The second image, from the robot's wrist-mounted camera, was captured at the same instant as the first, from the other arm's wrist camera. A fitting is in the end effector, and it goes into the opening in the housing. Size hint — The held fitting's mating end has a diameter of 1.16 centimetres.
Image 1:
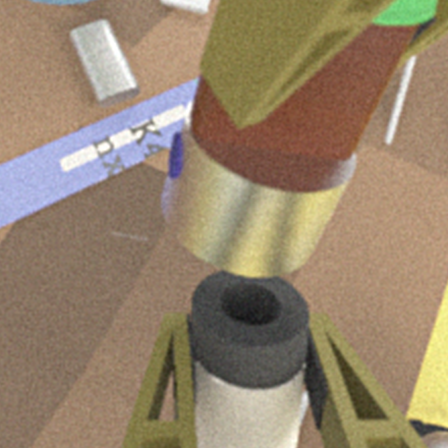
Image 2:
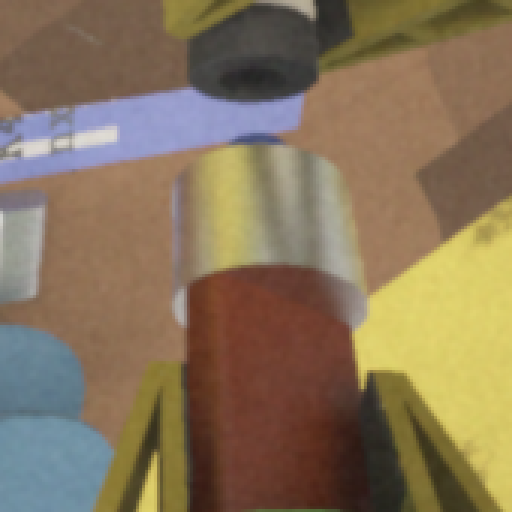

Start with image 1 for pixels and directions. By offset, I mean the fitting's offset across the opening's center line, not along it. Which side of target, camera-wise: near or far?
Far.
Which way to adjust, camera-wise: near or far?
Near.
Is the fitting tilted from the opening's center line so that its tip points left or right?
Left
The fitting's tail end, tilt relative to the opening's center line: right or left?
Right
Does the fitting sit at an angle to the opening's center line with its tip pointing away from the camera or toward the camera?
Away
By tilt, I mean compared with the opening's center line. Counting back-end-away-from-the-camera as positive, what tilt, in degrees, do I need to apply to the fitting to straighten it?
12 degrees
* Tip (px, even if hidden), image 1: (226, 243)
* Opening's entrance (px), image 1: (249, 303)
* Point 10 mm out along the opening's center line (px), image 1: (252, 260)
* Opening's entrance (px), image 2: (252, 81)
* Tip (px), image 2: (256, 151)
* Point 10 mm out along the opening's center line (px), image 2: (255, 137)
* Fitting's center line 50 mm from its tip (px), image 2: (285, 470)
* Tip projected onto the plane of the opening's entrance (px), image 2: (253, 94)
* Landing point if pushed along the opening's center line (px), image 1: (224, 288)
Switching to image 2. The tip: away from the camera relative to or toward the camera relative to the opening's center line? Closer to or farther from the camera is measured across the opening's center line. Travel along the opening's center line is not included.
Away
